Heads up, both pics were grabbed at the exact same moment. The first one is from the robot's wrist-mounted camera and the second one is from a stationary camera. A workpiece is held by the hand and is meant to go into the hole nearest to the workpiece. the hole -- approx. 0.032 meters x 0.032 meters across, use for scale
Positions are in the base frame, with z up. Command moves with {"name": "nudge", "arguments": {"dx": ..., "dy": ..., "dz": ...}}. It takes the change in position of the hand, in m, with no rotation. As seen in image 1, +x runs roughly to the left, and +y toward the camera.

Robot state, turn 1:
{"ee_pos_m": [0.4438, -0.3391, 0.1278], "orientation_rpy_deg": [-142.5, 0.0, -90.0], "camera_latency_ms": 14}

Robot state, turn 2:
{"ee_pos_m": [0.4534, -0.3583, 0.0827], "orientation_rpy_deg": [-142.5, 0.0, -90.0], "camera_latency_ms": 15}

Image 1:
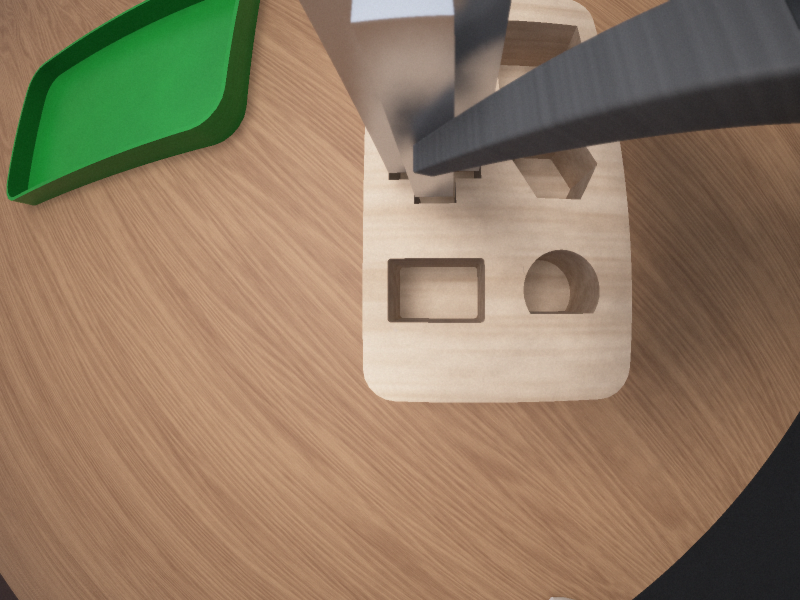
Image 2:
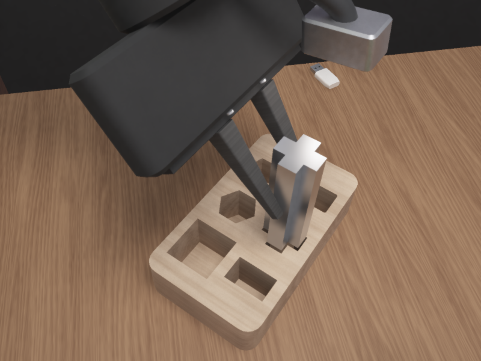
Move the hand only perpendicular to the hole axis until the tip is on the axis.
{"name": "nudge", "arguments": {"dx": -0.0002, "dy": 0.0005, "dz": 0.0000}}
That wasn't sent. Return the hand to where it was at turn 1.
{"name": "nudge", "arguments": {"dx": -0.0096, "dy": 0.0192, "dz": 0.0451}}
